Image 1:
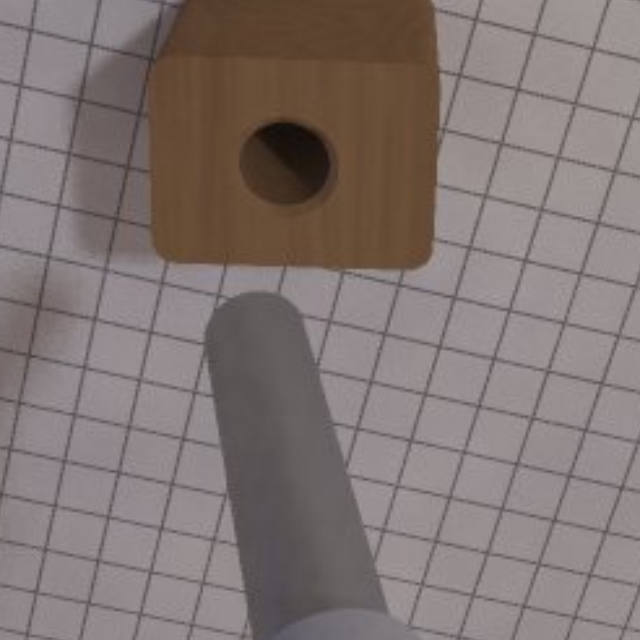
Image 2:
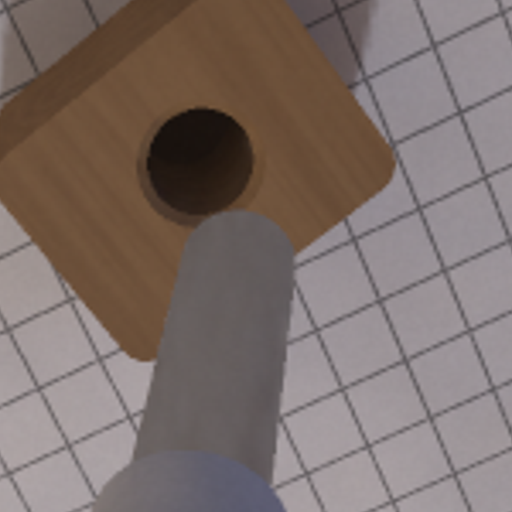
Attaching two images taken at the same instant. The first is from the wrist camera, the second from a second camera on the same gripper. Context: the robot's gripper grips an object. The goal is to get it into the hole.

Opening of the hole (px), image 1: [283, 167]
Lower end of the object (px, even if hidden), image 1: [253, 328]
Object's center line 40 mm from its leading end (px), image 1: [307, 567]
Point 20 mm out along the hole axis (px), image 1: [271, 232]
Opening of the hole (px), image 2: [201, 164]
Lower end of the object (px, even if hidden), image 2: [239, 258]
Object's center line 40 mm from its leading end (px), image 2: [205, 449]
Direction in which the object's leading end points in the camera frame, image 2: [0.15, -0.53, 0.83]
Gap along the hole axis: 43.6 mm
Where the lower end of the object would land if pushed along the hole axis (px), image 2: [201, 163]
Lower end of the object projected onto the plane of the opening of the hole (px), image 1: [283, 168]

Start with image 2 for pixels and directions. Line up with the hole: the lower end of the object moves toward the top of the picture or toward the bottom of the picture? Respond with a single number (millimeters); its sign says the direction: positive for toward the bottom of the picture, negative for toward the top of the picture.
0.2

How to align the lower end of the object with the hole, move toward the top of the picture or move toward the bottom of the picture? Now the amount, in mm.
Down, 0.2 mm

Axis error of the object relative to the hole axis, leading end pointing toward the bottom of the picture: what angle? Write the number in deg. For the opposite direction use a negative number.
-8

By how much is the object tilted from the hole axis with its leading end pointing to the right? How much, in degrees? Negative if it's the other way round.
10

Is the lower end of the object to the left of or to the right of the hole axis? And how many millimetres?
0.0 mm

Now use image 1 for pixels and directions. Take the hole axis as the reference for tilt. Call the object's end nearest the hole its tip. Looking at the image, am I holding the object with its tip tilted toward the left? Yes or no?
Yes

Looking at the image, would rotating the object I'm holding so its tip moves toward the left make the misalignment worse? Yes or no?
Yes
